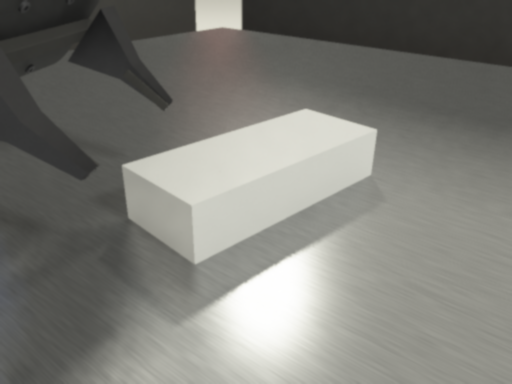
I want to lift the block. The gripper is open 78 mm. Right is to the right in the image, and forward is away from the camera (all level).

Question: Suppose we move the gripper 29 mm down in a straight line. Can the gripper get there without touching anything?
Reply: Yes.
